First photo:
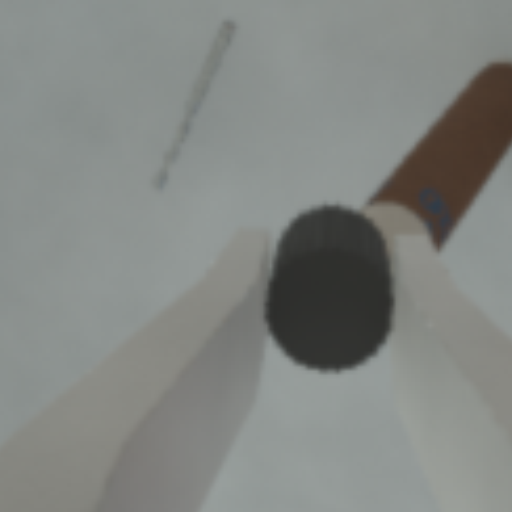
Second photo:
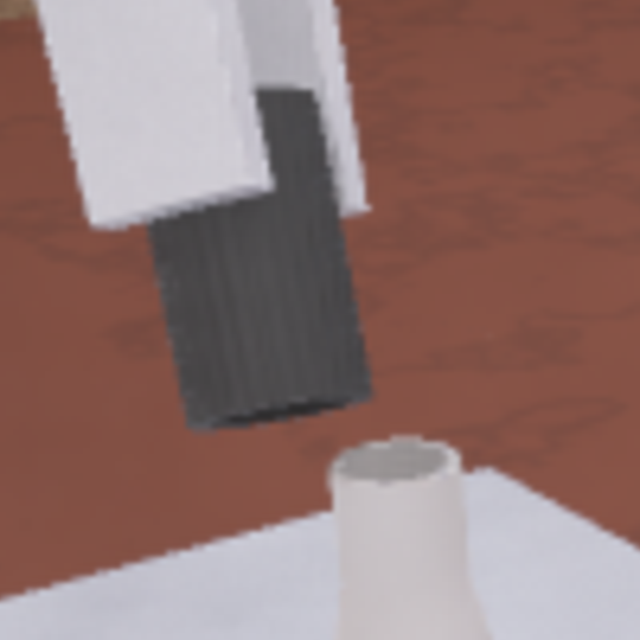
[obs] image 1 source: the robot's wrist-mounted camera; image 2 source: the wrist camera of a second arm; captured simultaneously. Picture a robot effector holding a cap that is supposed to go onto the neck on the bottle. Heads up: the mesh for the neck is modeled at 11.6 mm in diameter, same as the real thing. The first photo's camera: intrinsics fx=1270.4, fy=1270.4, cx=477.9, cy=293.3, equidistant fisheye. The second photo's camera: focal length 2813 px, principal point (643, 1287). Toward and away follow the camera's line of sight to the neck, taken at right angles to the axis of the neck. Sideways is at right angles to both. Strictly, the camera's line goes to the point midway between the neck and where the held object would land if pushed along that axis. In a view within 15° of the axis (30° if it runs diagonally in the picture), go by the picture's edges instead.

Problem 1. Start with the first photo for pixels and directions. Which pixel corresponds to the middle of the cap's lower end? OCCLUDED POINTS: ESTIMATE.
(331, 259)

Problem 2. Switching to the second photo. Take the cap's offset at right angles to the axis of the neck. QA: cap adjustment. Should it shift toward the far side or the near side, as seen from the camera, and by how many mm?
Near side, 3.4 mm

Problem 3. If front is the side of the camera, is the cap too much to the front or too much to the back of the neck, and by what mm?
Too much to the back, 3.4 mm.

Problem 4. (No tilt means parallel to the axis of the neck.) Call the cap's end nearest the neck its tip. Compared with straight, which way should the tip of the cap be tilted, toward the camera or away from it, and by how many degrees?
Away from the camera, 24°

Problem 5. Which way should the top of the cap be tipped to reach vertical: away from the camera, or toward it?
toward

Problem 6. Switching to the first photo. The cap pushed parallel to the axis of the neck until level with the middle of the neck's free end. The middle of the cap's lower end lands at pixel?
(341, 248)

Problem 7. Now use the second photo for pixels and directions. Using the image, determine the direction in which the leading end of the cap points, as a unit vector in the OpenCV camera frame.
[0.18, 0.96, 0.22]

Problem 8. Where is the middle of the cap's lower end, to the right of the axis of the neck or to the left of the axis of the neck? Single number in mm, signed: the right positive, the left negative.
-9.4

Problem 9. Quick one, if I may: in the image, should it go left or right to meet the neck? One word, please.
right

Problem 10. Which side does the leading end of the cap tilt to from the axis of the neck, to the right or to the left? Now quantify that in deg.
Right, 5 deg

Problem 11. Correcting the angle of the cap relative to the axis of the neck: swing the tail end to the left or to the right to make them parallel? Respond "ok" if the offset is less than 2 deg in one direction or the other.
Right

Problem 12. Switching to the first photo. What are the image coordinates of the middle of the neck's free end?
(343, 306)

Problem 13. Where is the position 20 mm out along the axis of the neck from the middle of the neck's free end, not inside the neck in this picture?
(291, 375)

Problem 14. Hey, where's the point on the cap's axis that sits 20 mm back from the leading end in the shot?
(330, 299)

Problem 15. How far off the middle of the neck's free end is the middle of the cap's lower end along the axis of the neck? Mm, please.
3.9 mm

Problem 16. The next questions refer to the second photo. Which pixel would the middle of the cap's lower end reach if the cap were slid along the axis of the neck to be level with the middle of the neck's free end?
(286, 457)

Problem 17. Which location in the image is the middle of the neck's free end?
(395, 461)

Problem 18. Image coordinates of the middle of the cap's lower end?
(281, 412)

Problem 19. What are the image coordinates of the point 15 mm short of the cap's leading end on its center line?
(245, 233)
